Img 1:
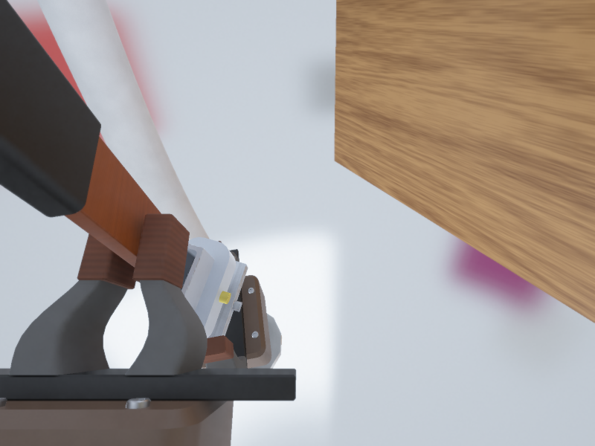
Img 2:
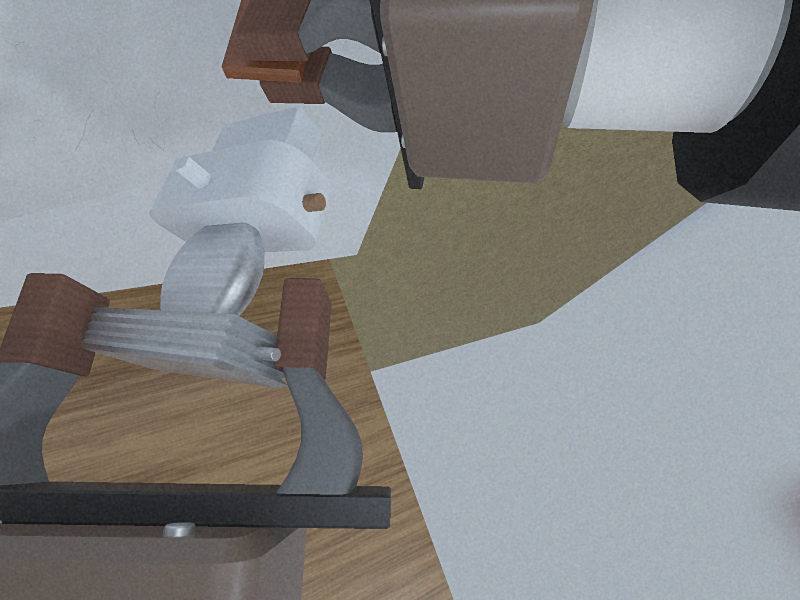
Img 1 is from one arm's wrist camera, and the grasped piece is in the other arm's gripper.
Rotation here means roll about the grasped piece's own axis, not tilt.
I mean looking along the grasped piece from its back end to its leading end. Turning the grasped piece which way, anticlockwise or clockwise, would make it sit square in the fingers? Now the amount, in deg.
25.3° clockwise

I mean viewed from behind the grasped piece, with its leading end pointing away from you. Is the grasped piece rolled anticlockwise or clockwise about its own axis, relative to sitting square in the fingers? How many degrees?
25.3° anticlockwise

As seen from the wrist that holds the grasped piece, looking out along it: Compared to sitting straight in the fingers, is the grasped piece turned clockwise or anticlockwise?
Anticlockwise

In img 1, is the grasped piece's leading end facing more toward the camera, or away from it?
Toward

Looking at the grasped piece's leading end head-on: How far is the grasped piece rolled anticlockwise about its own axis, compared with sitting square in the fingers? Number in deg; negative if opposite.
-25.3

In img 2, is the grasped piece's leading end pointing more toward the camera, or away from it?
Away
